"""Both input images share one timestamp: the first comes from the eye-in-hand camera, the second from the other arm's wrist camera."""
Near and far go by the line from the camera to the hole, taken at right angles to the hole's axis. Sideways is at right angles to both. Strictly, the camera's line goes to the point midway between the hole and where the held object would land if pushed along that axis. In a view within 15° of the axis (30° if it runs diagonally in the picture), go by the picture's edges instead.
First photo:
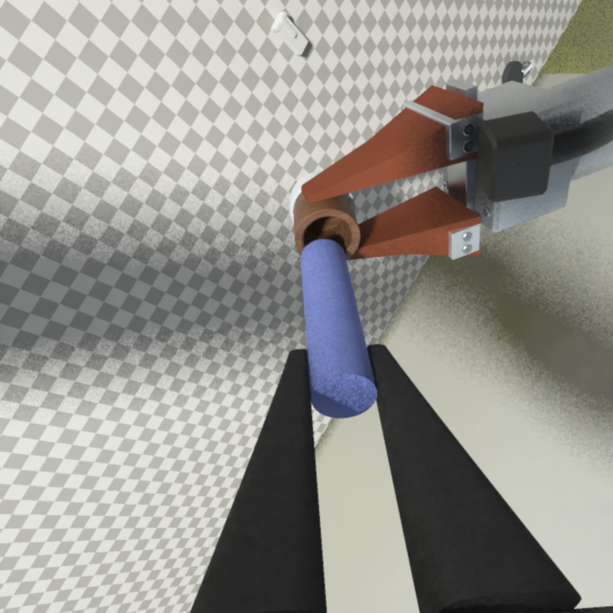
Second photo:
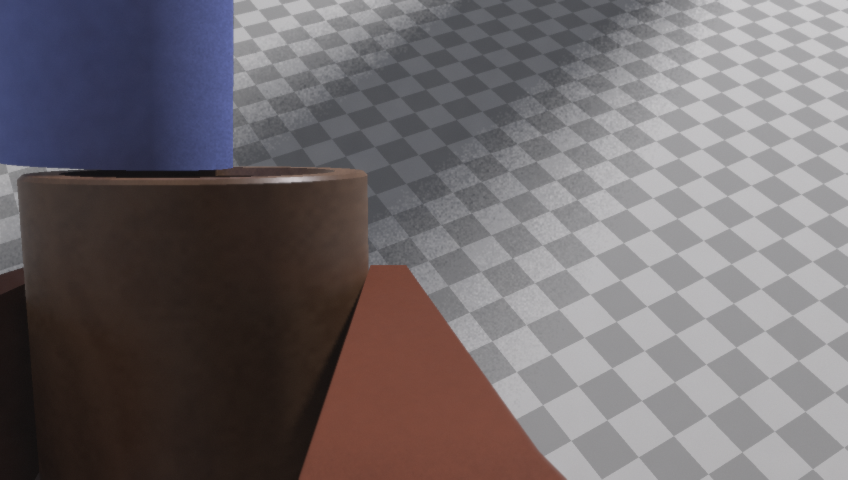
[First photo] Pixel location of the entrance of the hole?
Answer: (327, 239)
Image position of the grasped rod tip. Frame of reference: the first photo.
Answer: (322, 258)
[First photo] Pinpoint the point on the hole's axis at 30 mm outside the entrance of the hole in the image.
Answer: (333, 274)
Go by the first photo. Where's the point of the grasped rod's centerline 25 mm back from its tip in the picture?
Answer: (327, 286)
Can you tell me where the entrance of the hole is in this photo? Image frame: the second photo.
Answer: (204, 171)
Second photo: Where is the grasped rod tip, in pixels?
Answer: (122, 164)
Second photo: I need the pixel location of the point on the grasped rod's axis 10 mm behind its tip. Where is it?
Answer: (120, 69)
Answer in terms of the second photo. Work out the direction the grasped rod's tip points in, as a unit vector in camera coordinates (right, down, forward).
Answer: [-0.04, 0.99, 0.14]
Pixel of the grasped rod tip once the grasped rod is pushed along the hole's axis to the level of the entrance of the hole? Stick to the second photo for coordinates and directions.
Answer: (122, 169)
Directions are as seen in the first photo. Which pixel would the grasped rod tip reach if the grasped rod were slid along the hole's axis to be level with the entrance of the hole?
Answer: (322, 258)
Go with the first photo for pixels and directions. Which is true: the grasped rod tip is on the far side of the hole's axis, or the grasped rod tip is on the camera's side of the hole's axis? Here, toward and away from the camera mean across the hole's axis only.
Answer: Far side
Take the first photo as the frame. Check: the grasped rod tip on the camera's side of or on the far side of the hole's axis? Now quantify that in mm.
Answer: 11 mm to the far side
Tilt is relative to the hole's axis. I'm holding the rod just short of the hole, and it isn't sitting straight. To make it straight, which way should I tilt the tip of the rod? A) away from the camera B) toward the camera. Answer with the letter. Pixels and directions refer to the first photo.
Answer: B
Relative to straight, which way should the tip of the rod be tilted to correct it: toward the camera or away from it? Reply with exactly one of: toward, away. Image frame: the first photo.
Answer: toward
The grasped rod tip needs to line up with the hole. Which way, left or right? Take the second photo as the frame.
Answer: Right
